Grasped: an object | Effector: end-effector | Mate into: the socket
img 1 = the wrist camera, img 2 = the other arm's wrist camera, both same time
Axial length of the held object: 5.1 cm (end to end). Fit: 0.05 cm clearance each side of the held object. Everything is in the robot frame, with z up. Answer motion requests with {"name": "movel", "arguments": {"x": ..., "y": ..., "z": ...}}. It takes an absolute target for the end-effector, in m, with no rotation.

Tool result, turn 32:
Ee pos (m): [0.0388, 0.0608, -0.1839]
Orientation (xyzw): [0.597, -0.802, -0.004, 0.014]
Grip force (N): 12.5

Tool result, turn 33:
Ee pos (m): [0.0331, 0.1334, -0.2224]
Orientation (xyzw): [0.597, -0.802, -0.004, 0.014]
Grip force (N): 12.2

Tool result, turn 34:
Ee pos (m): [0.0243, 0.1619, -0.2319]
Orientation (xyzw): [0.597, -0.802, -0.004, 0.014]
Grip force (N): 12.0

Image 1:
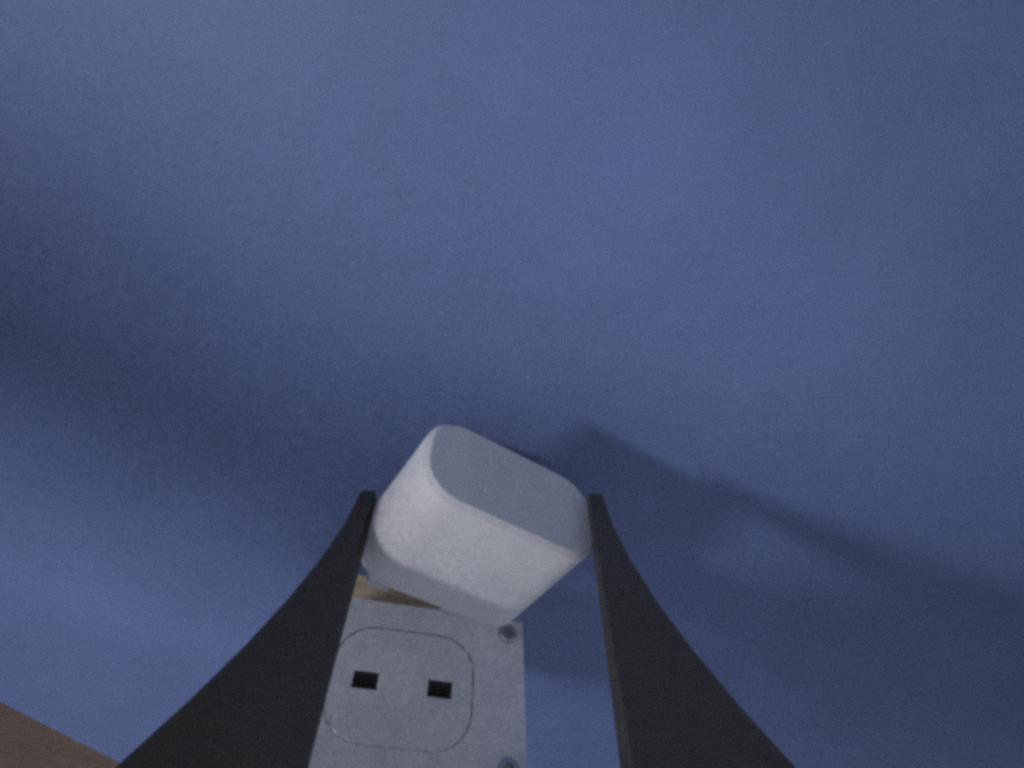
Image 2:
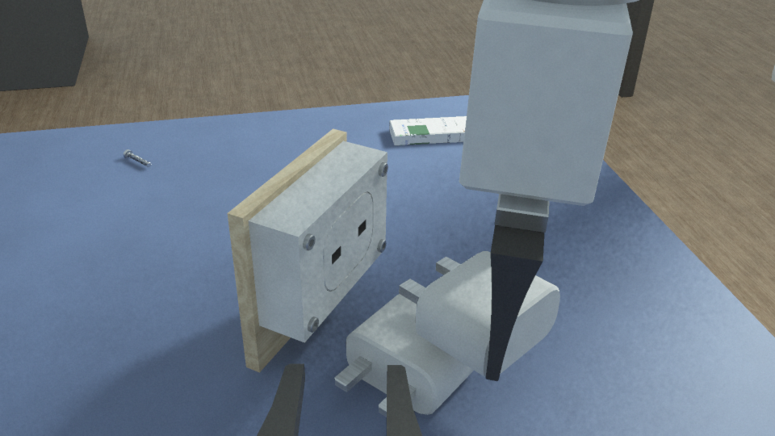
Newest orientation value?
[0.597, -0.802, -0.004, 0.014]
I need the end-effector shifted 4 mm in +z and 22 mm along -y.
{"name": "movel", "arguments": {"x": 0.0243, "y": 0.1399, "z": -0.2279}}
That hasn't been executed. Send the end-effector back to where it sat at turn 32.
{"name": "movel", "arguments": {"x": 0.0388, "y": 0.0608, "z": -0.1839}}
